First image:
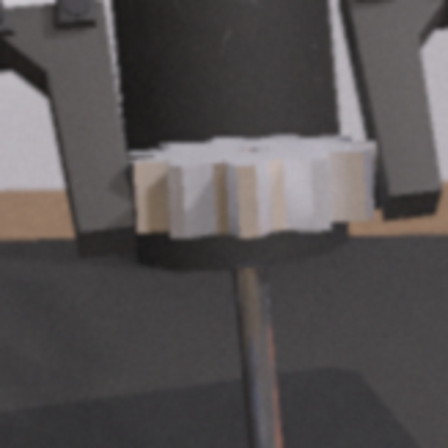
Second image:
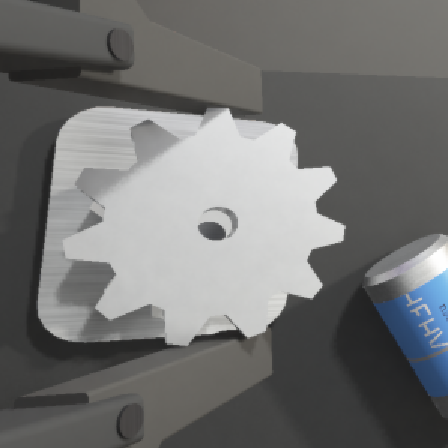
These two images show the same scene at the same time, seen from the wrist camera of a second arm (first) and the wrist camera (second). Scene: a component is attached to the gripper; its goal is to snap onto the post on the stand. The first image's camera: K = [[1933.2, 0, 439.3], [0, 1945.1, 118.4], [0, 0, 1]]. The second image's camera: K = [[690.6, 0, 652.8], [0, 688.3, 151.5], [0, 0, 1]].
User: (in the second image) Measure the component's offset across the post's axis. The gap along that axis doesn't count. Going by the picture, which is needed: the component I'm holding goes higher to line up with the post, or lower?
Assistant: lower
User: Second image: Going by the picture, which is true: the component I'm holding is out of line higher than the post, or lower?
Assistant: higher
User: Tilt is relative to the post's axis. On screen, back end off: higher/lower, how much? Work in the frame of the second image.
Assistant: Higher, 2°
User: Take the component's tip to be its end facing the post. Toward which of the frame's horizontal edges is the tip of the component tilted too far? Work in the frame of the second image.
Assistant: Toward the bottom edge
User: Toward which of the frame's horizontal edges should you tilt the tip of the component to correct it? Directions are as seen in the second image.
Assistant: Toward the top edge
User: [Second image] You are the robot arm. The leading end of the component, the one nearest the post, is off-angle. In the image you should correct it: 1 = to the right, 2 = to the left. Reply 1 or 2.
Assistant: 2
